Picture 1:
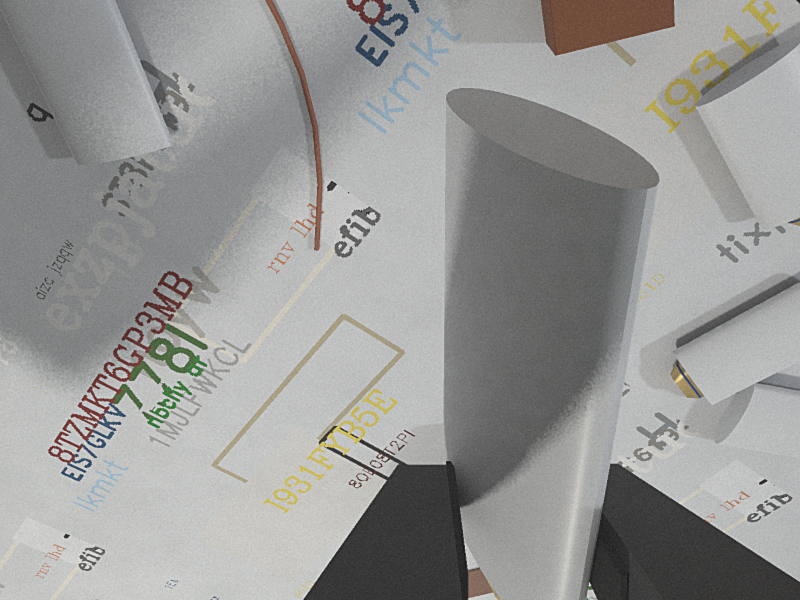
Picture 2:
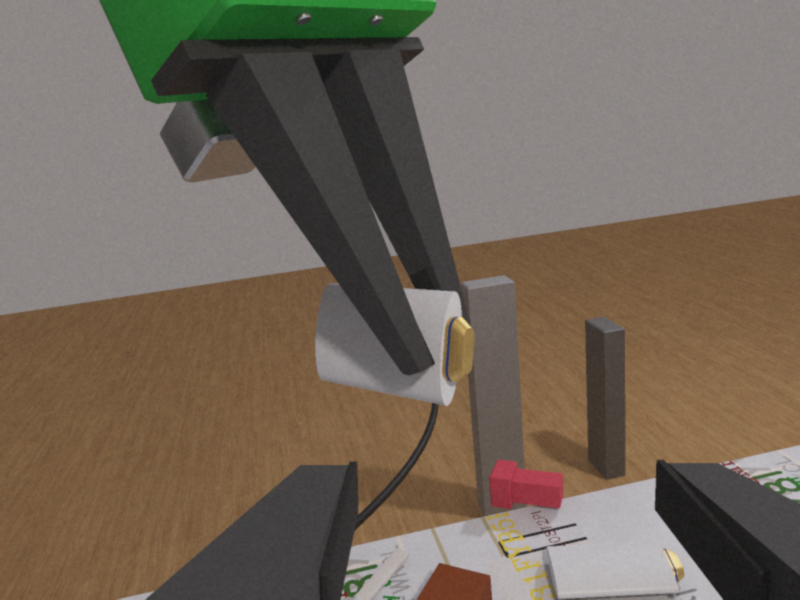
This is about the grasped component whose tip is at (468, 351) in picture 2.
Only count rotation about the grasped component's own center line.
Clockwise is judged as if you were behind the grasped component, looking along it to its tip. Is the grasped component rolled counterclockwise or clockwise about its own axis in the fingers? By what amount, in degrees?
Counterclockwise, 19°
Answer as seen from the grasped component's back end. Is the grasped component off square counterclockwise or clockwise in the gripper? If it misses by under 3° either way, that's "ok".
Counterclockwise
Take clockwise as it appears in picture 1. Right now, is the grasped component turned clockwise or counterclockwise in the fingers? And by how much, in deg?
Counterclockwise, 19°
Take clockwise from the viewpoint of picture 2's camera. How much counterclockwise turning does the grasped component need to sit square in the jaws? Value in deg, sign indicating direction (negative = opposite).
+19
